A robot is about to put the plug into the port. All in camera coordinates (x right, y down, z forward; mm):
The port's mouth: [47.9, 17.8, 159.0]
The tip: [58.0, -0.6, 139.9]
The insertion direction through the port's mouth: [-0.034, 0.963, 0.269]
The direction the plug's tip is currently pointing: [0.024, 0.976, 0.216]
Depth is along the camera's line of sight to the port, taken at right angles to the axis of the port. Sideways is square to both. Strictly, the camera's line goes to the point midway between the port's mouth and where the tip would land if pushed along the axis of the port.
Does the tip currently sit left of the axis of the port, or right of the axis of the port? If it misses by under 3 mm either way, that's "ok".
right
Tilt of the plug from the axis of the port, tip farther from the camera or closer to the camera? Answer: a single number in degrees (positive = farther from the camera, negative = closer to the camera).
-1.7
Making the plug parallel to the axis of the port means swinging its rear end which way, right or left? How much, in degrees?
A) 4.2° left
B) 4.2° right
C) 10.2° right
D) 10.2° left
B
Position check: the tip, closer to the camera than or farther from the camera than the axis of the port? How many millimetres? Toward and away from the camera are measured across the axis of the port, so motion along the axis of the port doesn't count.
9 mm closer
